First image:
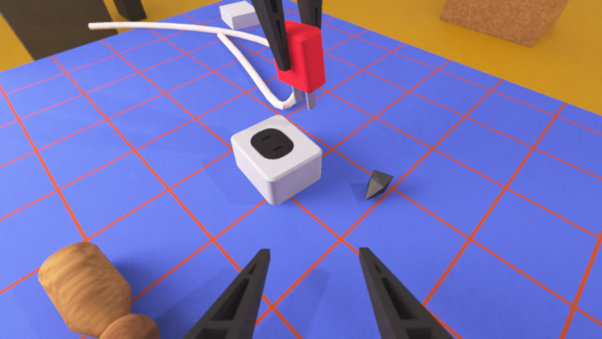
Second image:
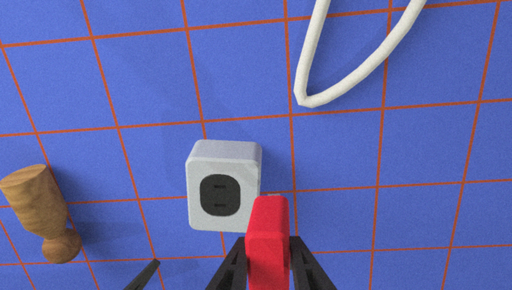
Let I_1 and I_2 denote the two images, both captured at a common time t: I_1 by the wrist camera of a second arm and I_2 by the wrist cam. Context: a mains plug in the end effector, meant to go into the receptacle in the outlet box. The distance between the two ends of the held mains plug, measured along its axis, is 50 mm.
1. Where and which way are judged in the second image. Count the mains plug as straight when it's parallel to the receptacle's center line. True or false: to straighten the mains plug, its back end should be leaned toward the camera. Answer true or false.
false
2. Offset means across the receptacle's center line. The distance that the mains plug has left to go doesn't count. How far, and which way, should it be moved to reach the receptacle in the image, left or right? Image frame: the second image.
30.4 mm left
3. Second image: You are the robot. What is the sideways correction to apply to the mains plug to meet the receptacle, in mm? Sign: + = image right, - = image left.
-30.4 mm
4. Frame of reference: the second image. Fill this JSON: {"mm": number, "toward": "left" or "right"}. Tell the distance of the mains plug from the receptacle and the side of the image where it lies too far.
{"mm": 30.4, "toward": "right"}
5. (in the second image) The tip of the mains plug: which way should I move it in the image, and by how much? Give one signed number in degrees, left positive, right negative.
5°
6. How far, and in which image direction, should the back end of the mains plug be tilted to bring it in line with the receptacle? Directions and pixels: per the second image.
5° to the right
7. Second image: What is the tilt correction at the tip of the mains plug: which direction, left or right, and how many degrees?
Left, 5°
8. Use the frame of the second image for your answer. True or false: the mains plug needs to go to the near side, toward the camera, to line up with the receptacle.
False
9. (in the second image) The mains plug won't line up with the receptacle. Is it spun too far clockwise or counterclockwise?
It's spun 6° too far counterclockwise.
